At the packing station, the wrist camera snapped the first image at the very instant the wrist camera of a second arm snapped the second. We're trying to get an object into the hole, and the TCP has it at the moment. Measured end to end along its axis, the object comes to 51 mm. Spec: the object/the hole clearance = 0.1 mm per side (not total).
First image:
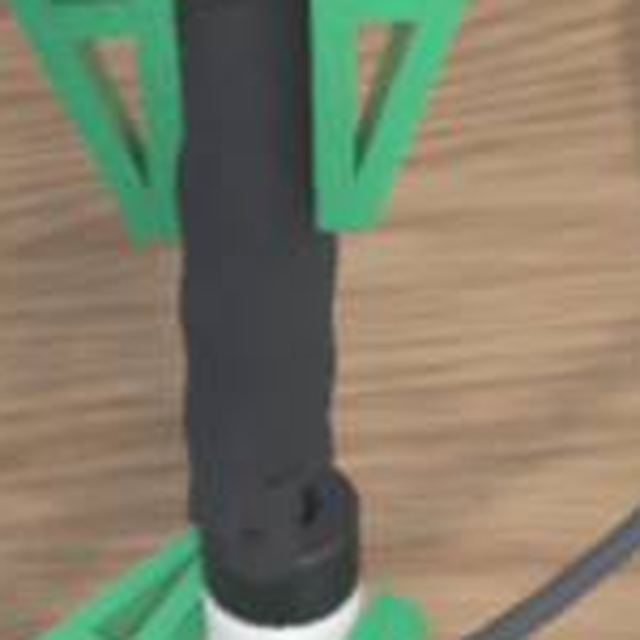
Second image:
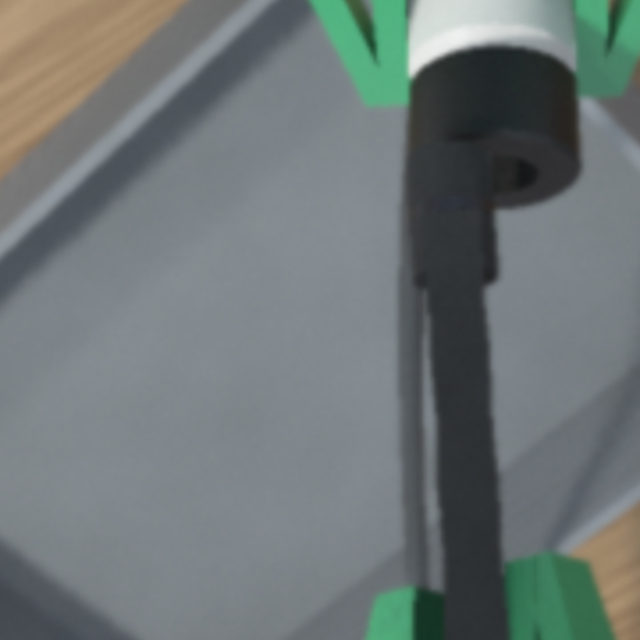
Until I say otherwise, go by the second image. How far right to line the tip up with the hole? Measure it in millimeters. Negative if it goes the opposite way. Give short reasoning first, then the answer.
Tip at [448, 155], hole at [496, 175]
Gap along the axis ≈ 1.2 mm
Pushed straight in, it lands at [448, 141]
Its miss has a component of 47.1 px left
Scale that way ≈ 12.72 px/mm
Offset = 47.1 / 12.72 = 3.7 mm
Answer: 3.7
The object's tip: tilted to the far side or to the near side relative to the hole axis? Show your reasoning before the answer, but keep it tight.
Tip at [448, 155]
30 mm back along its center line: [472, 545]
If it were straight, that would be at [457, 538]
The difference has a component of 10.1 px to the far side
At about 3.63 px/mm, that's 10.1 / 3.63 = 2.8 mm
Its rear end leans asin(2.8 / 30) = 5° that way, so its tip points to the near side
Answer: near side
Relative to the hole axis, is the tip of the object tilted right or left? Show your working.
Tip at [448, 155]
30 mm back along its center line: [472, 545]
If it were straight, that would be at [457, 538]
The difference has a component of 15.2 px right
At about 14.17 px/mm, that's 15.2 / 14.17 = 1.1 mm
Its rear end leans asin(1.1 / 30) = 2° that way, so its tip points left
Answer: left
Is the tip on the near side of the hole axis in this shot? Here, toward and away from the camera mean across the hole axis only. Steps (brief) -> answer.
The second image: tip at [448, 155], hole at [496, 175]
The first image: tip at [262, 556], hole at [278, 505]
Let g be the gap along the axis, d the offset away from the second image's camera, and s the offset to the right in the second image
s ≈ -3.7 mm
In the second image it looks -1.7 mm out along the axis: 0.89 g + 0.45 d + 0.01 s = -1.7
In the first image it looks -1.5 mm across the axis (right is positive): 0.68 d - 0.73 s = -1.5
Solving: g = 1.3 mm, d = -6.2 mm
Answer: yes
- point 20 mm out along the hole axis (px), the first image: [269, 323]
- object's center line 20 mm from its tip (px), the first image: [260, 356]
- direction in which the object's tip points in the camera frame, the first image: [0.01, 0.80, 0.60]
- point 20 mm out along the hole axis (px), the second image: [504, 412]
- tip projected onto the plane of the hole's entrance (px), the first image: [262, 567]
